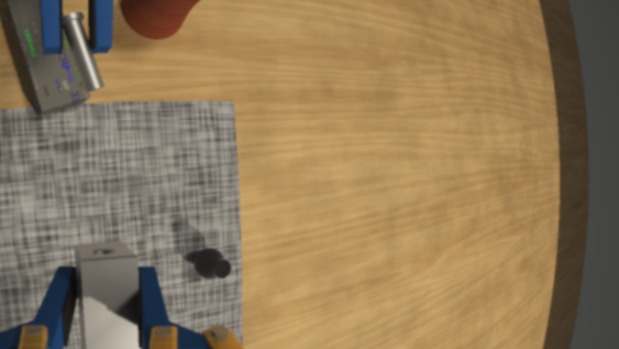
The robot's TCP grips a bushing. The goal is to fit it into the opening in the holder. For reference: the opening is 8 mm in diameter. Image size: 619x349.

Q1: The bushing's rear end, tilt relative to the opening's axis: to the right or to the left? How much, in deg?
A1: 17° left
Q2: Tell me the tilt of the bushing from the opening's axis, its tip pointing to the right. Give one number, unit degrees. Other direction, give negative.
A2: 17
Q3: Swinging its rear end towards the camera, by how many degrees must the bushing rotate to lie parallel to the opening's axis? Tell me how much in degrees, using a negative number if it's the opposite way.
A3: -4
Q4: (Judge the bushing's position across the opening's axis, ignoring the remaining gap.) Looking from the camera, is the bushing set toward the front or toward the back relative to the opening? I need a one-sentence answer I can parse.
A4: It is set toward the back.
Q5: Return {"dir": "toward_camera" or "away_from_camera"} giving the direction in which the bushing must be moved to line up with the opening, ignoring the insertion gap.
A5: {"dir": "toward_camera"}
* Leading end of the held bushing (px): (95, 89)
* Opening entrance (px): (102, 251)
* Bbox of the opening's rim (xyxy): [90, 248, 114, 254]
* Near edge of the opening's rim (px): (102, 254)
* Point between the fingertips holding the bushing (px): (76, 50)
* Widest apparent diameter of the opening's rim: 24 px
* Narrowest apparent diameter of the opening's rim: 5 px
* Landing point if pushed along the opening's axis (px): (101, 243)
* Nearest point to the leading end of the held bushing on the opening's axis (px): (95, 83)
